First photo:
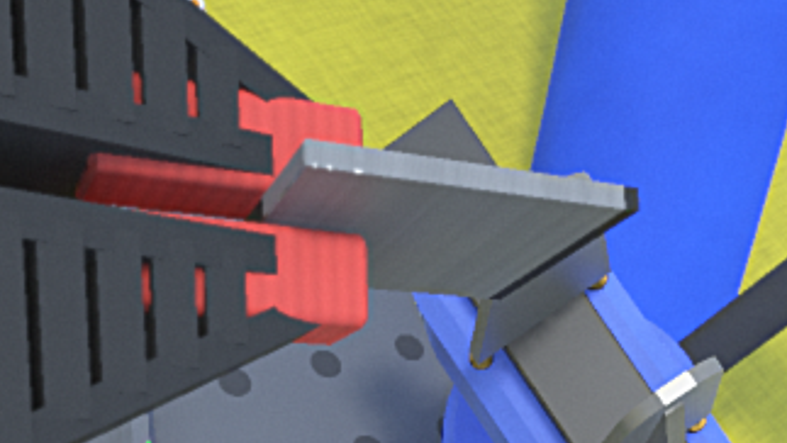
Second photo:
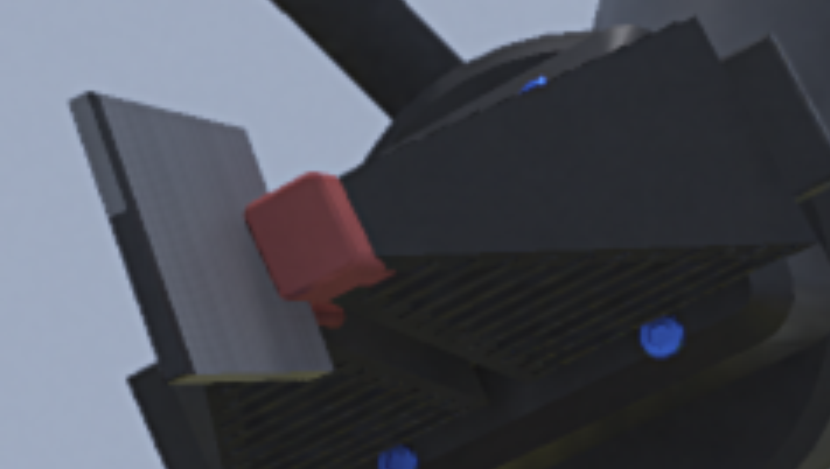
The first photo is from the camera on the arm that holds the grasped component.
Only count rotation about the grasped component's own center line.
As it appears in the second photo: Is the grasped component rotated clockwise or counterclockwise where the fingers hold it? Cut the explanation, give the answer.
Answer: clockwise
